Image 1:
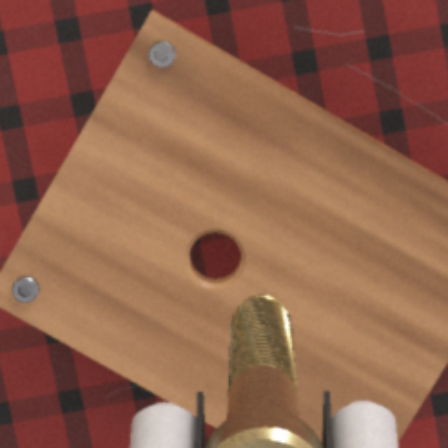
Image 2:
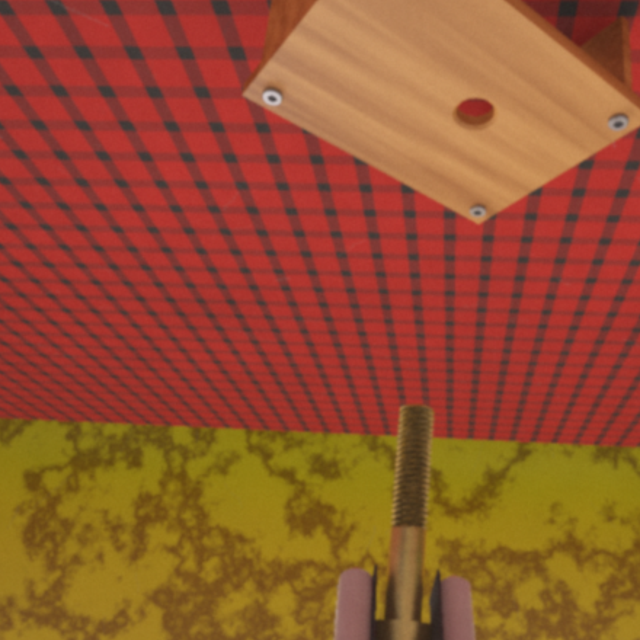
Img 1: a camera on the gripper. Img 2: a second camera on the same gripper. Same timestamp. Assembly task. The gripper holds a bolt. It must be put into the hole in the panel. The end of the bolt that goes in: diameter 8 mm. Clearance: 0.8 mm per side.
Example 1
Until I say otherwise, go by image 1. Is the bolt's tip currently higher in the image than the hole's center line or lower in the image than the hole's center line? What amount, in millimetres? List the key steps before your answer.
Tip at (261, 323), hole at (215, 259)
Gap along the axis ≈ 73.9 mm
Pushed straight in, it lands at (260, 198)
Its miss has a component of 60.5 px up in the image
Scale that way ≈ 5.41 px/mm
Offset = 60.5 / 5.41 = 11.2 mm
Final answer: 11.2 mm higher
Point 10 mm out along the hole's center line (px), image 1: (213, 274)
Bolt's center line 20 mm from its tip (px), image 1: (262, 376)
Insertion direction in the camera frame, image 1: [-0.01, -0.13, 0.99]
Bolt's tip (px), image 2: (416, 409)
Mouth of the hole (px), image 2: (475, 114)
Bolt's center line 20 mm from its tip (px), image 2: (410, 496)
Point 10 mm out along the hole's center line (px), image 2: (473, 147)
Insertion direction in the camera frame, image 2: [0.07, -0.94, 0.34]
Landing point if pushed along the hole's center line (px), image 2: (434, 140)

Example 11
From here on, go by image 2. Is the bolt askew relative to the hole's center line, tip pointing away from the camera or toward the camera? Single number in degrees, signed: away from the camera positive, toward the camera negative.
0
